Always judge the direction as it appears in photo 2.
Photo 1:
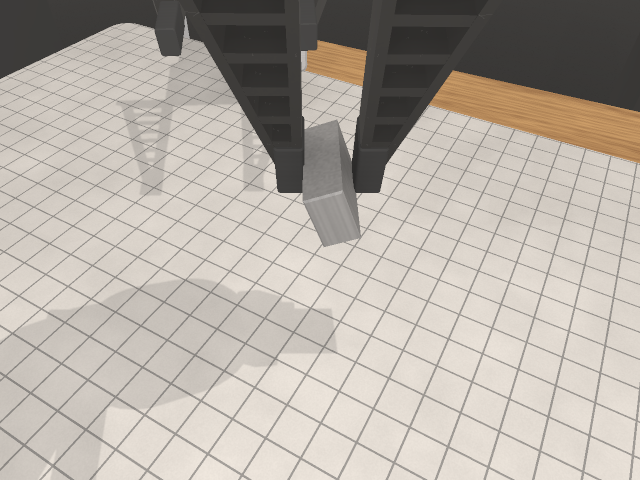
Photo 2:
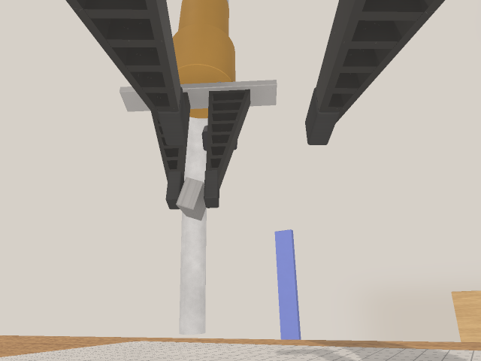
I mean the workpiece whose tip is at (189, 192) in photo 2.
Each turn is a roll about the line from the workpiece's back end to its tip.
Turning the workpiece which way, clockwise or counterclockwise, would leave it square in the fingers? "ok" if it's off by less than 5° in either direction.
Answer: Counterclockwise
